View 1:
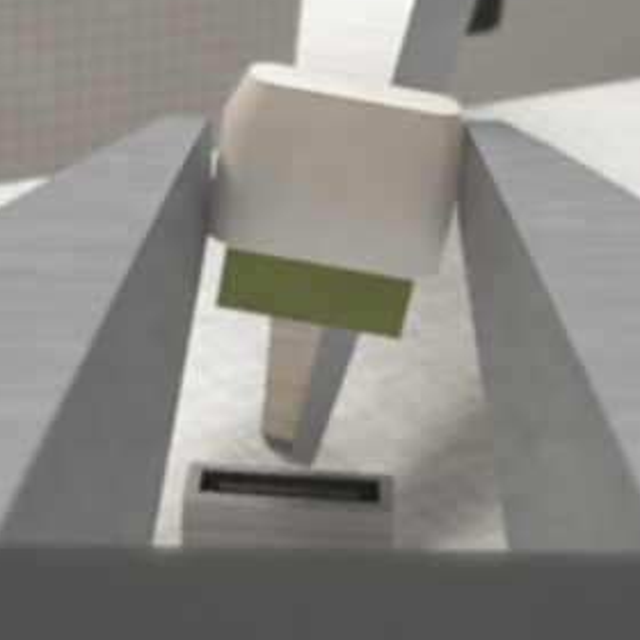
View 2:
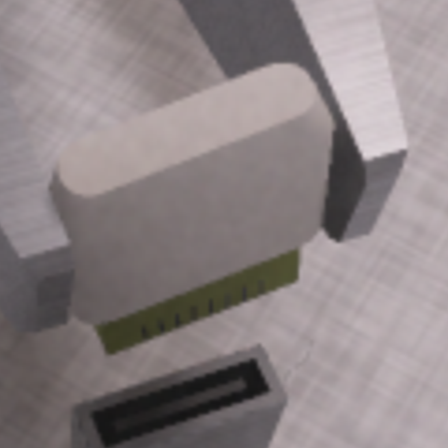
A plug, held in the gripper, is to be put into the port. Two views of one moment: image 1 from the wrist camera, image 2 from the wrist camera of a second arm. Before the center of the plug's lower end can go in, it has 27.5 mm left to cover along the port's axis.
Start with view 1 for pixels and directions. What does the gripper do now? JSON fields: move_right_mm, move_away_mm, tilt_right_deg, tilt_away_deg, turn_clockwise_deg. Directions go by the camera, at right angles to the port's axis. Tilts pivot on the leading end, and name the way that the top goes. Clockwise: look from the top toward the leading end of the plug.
{"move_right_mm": -0.9, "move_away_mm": 0.5, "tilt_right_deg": -7, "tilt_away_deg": 3, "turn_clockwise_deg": 0}
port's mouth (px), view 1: [290, 486]
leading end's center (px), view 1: [308, 314]
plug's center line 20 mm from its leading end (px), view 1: [336, 182]
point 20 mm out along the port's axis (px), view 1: [298, 361]
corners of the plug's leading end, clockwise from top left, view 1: [218, 289], [399, 320], [400, 340], [214, 308]
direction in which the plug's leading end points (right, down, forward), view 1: [-0.19, 0.90, 0.40]
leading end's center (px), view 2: [194, 302]
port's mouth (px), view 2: [180, 402]
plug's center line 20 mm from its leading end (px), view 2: [189, 207]
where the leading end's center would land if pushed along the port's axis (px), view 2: [173, 401]
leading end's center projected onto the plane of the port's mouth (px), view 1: [296, 488]
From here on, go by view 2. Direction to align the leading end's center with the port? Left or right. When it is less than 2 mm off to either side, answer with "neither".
neither
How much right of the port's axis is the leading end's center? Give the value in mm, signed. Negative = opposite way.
-1.1
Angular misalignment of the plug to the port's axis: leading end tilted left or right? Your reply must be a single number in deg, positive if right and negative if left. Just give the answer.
8
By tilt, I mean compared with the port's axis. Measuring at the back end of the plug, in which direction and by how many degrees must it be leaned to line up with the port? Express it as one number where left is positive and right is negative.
-8°
